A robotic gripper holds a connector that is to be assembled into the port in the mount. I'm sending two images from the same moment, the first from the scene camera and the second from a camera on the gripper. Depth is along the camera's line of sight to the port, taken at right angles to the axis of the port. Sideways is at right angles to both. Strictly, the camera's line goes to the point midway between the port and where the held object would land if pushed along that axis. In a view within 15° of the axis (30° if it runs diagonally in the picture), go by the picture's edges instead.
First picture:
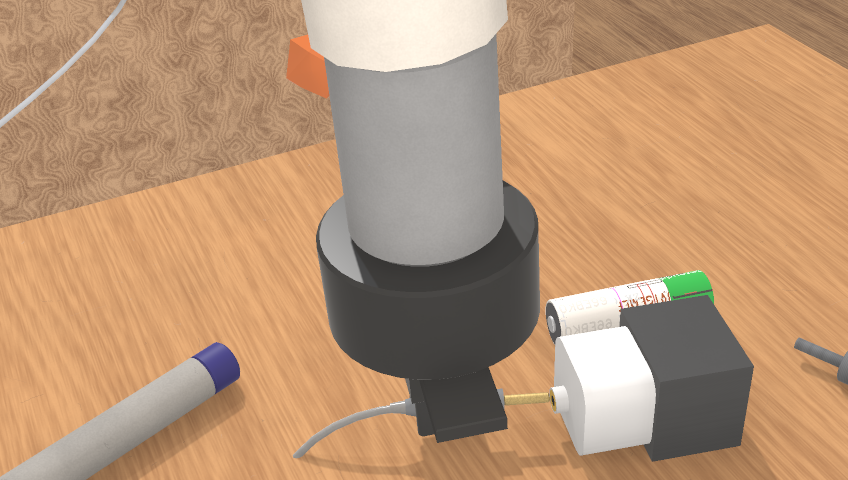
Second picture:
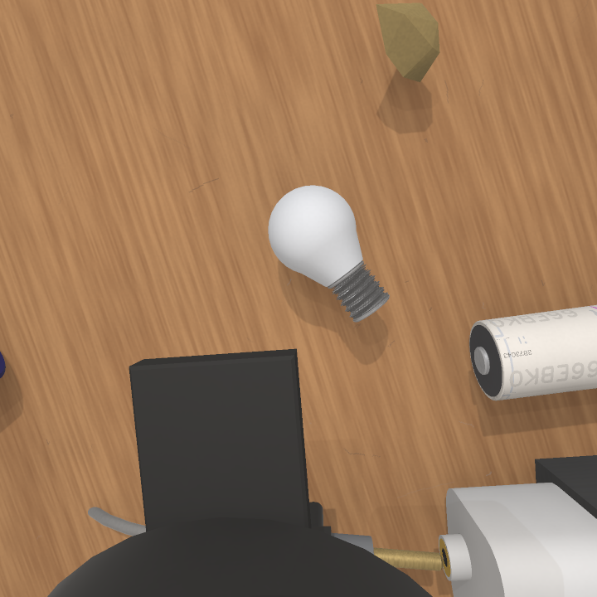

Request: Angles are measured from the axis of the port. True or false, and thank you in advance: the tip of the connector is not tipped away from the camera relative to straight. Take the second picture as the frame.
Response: False
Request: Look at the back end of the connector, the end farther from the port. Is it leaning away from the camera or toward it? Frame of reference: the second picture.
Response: Toward it
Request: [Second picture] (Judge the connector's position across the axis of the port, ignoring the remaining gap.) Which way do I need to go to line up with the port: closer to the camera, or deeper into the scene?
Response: Deeper into the scene.
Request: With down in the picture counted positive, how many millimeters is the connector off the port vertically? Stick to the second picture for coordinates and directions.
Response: 1.0 mm
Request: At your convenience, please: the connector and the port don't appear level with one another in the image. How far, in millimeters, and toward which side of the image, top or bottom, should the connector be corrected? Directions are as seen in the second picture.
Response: Toward the top, 1.0 mm
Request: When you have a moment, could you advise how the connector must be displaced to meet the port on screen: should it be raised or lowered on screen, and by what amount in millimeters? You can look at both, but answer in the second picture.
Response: Raised, 1.0 mm
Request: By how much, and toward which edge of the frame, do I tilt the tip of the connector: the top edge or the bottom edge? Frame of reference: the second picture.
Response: 6° toward the top edge
